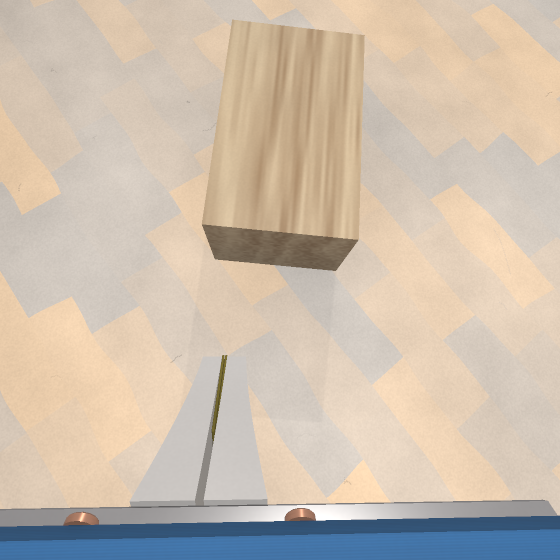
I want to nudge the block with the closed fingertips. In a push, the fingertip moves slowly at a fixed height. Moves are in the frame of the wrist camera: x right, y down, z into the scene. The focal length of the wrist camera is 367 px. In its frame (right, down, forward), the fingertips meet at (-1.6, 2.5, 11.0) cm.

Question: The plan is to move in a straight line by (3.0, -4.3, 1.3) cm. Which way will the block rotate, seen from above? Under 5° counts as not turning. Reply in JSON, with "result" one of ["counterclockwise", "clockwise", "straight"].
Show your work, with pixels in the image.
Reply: The push goes from (225, 364) to (321, 226).
In the image, it goes mostly up.
The center of mass is at (286, 151). Projected to the push's height, it's at (288, 137).
The push's line passes right of the center of mass.
Pushing up, right of the center of mass, turns it counterclockwise.
Answer: {"result": "counterclockwise"}
